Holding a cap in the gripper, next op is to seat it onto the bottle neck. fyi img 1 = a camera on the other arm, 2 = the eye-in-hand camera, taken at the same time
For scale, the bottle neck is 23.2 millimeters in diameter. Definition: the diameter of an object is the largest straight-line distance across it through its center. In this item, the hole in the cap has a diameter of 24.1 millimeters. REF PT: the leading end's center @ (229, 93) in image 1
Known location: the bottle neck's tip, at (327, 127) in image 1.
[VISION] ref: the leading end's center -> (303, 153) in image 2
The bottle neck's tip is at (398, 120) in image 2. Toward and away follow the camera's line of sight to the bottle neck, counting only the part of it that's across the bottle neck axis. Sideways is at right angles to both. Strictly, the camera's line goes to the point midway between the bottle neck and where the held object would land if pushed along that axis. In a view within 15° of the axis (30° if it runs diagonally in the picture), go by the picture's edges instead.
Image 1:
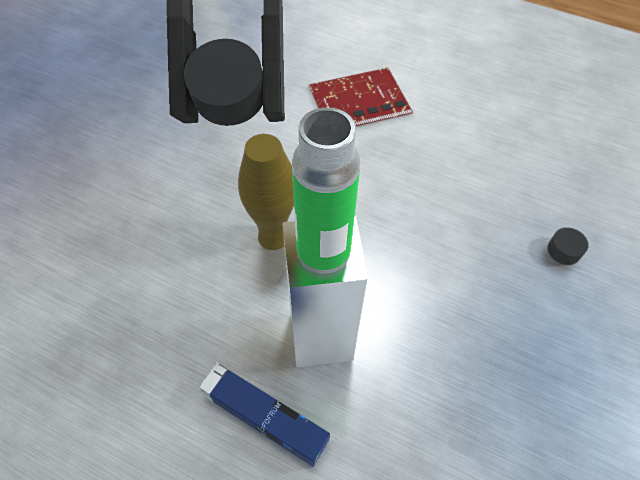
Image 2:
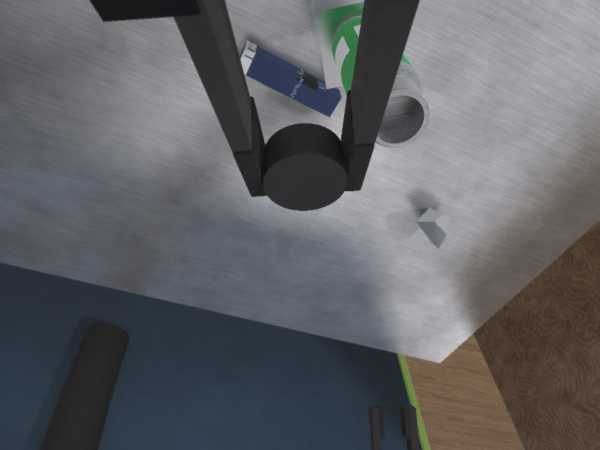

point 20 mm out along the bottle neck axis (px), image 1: (328, 89)
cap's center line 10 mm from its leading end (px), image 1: (224, 78)
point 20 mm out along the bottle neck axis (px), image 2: (412, 146)
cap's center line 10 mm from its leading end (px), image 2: (304, 175)
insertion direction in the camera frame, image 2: [-0.04, -0.64, 0.77]
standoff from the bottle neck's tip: 18.4 mm
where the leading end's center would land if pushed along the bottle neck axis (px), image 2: (300, 129)
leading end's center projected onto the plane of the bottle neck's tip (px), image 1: (235, 128)

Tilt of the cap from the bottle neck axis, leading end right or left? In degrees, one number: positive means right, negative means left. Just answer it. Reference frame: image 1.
3

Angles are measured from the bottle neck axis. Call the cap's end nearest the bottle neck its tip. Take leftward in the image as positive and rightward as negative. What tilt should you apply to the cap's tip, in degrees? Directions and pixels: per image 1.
3°

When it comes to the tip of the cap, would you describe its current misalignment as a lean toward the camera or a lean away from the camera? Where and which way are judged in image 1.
Away

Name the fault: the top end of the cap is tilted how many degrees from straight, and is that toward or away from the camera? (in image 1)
14 degrees toward the camera
